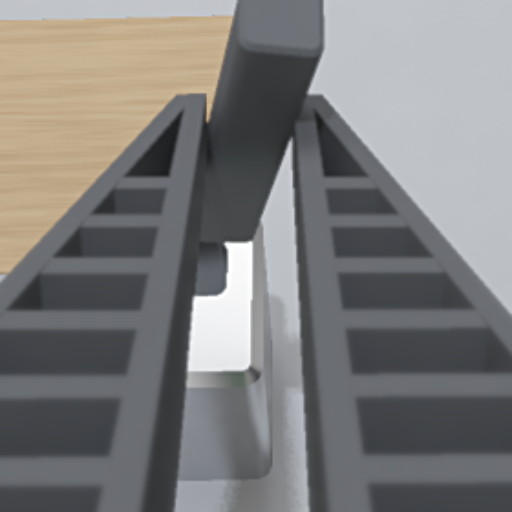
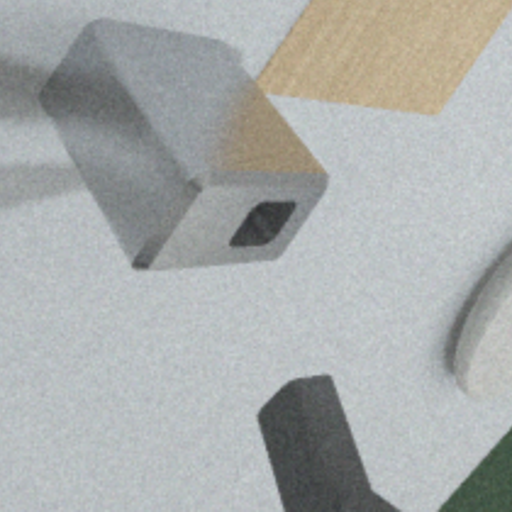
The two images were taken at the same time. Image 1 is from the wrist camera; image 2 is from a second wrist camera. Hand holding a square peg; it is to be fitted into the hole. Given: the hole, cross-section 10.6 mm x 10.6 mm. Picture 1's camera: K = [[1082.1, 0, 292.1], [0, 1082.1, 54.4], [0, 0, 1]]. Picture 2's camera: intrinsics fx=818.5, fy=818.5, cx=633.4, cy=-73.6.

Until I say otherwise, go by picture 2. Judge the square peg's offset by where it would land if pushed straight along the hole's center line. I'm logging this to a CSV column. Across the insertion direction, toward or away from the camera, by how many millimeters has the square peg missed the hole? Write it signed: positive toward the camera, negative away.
2.2
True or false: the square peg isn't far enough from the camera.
True
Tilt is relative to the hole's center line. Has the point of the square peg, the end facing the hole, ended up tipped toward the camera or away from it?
Toward the camera
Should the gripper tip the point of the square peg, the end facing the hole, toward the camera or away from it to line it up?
Away from it
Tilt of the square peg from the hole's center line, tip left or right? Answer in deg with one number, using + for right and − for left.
12
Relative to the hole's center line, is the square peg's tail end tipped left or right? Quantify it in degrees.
12° left
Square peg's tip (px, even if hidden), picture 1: [222, 214]
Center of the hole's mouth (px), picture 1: [197, 268]
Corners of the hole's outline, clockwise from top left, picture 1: [168, 241], [228, 240], [227, 296], [164, 297]
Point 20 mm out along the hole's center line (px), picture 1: [186, 208]
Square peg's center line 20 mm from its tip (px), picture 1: [242, 148]
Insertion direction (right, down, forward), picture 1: [0.02, 0.62, 0.78]
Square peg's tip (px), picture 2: [293, 392]
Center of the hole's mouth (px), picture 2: [263, 223]
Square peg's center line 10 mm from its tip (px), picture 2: [313, 453]
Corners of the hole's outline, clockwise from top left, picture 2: [256, 201], [301, 200], [270, 245], [224, 248]
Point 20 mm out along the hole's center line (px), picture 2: [317, 300]
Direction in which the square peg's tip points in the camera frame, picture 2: [-0.54, -0.63, 0.56]
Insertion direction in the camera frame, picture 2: [-0.71, -0.50, 0.51]
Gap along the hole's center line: 31.7 mm
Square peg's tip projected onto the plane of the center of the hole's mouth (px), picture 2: [207, 255]
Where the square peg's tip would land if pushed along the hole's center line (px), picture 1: [235, 311]
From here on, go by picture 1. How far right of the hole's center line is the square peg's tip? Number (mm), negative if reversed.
5.2
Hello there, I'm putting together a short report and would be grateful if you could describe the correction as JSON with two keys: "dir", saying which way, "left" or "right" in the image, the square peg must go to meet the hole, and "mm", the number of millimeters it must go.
{"dir": "left", "mm": 5.2}
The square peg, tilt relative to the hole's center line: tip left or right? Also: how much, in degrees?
11° left
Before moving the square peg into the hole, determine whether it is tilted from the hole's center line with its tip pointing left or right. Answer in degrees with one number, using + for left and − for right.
11
